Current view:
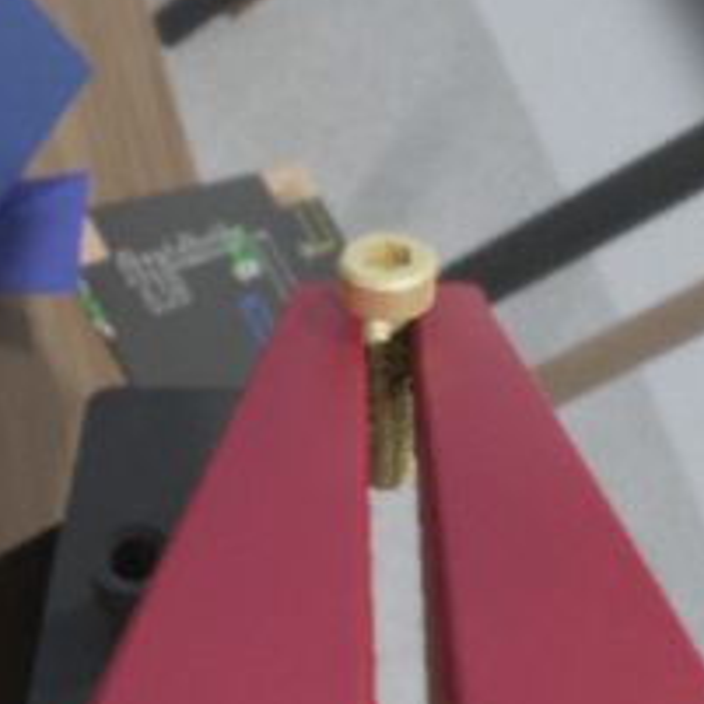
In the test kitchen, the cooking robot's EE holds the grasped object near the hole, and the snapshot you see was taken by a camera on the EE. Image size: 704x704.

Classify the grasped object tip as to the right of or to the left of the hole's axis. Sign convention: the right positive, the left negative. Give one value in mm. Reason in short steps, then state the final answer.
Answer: Tip at x=386, y=473, hole at x=134, y=553
Gap along the axis ≈ 12.5 mm
Pushed straight in, it lands at x=382, y=542
Its miss has a component of 249.4 px to the right
Scale that way ≈ 8.52 px/mm
Offset = 249.4 / 8.52 = 29.3 mm
Final answer: 29.3

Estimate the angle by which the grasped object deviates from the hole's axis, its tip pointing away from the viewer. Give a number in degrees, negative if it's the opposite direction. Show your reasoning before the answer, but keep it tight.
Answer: If it were straight, the grasped object would be seen about 41° from end-on
It's seen about 45° from end-on
Its tail end leans 45 - 41 = 4° away from the viewer, so its tip points toward the viewer
Final answer: -4
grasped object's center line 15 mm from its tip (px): x=386, y=368
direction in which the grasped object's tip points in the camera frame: [0.03, 0.78, 0.63]
